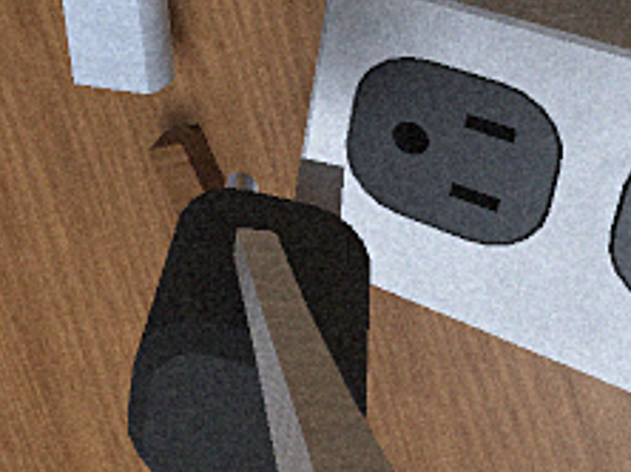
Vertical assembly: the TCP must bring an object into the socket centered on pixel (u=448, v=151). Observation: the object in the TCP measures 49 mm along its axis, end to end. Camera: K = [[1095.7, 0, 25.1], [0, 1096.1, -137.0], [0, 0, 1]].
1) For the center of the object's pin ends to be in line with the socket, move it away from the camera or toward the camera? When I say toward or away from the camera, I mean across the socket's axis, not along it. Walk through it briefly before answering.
Tip at (280, 193), socket at (448, 151)
Gap along the axis ≈ 23.2 mm
Pushed straight in, it lands at (330, 123)
Its miss has a component of 38.0 px away from the camera
Scale that way ≈ 5.19 px/mm
Offset = 38.0 / 5.19 = 7.3 mm
Answer: Toward

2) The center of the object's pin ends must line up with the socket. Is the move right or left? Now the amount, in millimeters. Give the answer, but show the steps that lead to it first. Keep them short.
Tip at (280, 193), socket at (448, 151)
Gap along the axis ≈ 23.2 mm
Pushed straight in, it lands at (330, 123)
Its miss has a component of 115.8 px left
Scale that way ≈ 6.65 px/mm
Offset = 115.8 / 6.65 = 17.4 mm
Answer: 17.4 mm right

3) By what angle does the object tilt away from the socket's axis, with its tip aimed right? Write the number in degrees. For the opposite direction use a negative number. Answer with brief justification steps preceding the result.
Tip at (280, 193)
30 mm back along its center line: (258, 326)
If it were straight, that would be at (197, 311)
The difference has a component of 59.8 px right
At about 8.45 px/mm, that's 59.8 / 8.45 = 7.1 mm
Its tail end leans asin(7.1 / 30) = 14° that way, so its tip points left
Answer: -14

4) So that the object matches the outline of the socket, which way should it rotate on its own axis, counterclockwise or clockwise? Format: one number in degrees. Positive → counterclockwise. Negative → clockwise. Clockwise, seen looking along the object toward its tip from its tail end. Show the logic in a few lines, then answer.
Across its tip, its midline runs from (226, 180) to (336, 206)
Matched to the socket, that would run from (226, 180) to (336, 206)
So it's rolled about 0°
Answer: 0

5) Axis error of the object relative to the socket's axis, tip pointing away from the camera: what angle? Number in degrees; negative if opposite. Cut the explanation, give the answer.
6

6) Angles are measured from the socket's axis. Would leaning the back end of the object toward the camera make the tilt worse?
Yes

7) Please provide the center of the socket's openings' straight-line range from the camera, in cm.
19.1 cm

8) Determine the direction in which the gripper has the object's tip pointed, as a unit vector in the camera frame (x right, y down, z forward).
[0.31, -0.28, 0.91]
